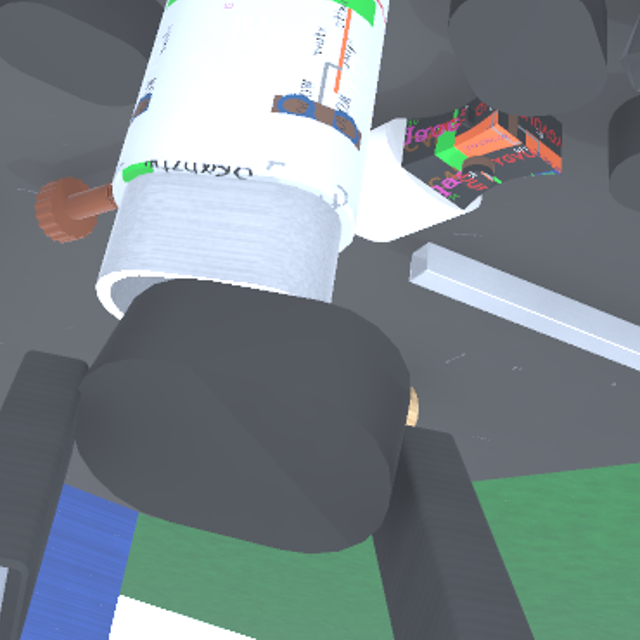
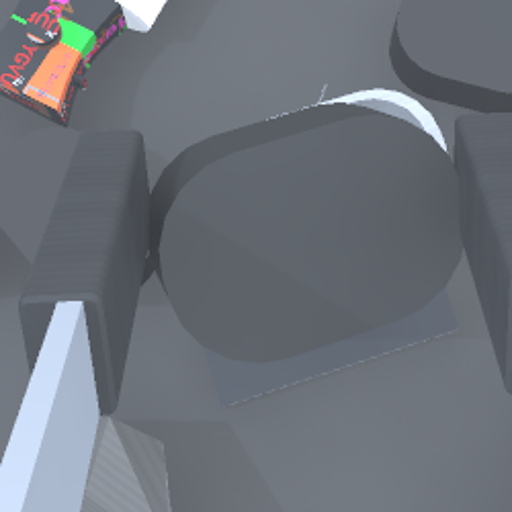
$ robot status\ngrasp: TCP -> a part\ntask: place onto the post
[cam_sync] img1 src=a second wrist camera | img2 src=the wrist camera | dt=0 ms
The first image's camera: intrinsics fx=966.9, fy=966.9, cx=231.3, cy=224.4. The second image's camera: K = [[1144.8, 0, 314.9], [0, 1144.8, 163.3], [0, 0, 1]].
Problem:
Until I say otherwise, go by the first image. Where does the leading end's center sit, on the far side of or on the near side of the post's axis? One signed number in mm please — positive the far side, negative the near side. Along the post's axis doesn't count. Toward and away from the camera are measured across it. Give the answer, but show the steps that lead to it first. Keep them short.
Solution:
The first image: leading end at [261, 370], post at [209, 312]
The second image: leading end at [288, 214], post at [336, 170]
Let g be the gap along the axis, d the offset away from the first image's camera, and s the offset to the right in the first image
s ≈ 8.4 mm
In the first image it looks 5.9 mm out along the axis: 0.91 g + 0.41 d - 0.01 s = 5.9
In the second image it looks -7.3 mm out along the axis: 0.26 g + 0.9 d - 0.35 s = -7.3
Solving: g = 10.1 mm, d = -7.8 mm
Answer: -7.8
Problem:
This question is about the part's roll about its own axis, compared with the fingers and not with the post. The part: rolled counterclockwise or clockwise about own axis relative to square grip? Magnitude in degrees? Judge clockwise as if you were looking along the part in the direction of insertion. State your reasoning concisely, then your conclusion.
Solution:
Across its leading end, its midline runs from [122, 341] to [410, 401]
Square in the fingers, that would run from [123, 318] to [403, 424]
So it's rolled about 12° counterclockwise
Answer: Counterclockwise, 12°
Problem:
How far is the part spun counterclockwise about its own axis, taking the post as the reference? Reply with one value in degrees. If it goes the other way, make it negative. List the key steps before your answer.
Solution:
Across its leading end, its midline runs from [122, 341] to [410, 401]
Matched to the post, that would run from [122, 341] to [410, 401]
So it's rolled about 0°
Answer: 0
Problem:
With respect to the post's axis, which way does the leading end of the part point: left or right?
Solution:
Right
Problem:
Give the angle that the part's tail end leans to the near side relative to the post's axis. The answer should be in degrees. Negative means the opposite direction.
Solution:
+25
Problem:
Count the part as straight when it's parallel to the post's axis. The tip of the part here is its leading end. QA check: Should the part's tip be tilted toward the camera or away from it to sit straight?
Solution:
The tip should be tilted 25° toward the camera.
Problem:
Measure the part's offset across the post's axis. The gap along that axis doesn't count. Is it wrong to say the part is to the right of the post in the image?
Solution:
No
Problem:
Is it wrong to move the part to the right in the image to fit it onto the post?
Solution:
Yes
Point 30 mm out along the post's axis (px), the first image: [162, 522]
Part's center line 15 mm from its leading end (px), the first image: [227, 452]
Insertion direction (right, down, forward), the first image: [0.19, -0.85, 0.50]
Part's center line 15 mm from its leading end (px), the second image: [315, 237]
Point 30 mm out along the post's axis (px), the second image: [352, 107]
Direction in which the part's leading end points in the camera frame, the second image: [-0.25, -0.15, 0.96]
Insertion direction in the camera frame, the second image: [-0.04, 0.26, 0.96]
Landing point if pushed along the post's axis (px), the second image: [286, 229]
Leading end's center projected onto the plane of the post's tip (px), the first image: [274, 301]
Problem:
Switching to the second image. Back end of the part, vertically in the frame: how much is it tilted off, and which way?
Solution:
23°, down
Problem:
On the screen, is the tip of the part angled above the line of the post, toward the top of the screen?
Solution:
Yes
